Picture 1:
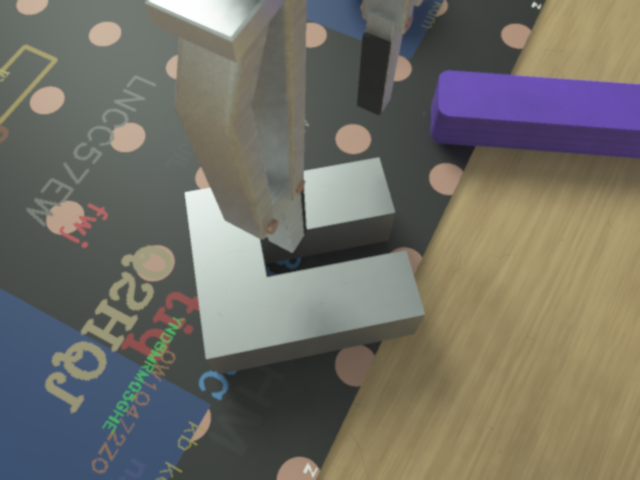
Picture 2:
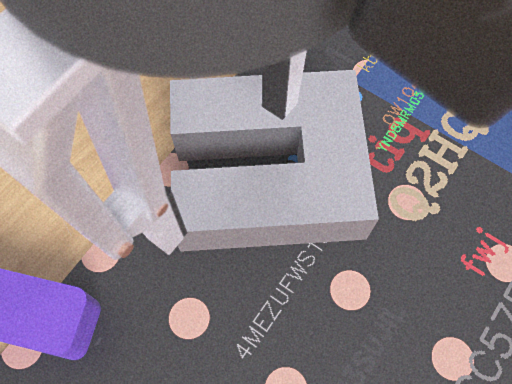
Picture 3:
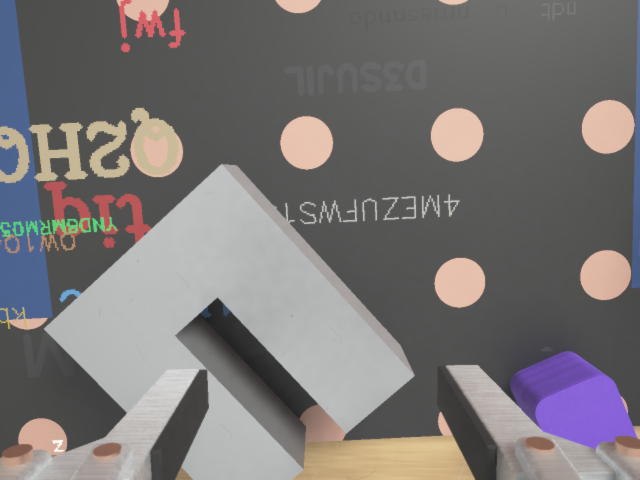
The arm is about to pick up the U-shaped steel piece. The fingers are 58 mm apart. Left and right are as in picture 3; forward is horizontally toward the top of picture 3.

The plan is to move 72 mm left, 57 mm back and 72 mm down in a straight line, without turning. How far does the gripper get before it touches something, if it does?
About 45 mm
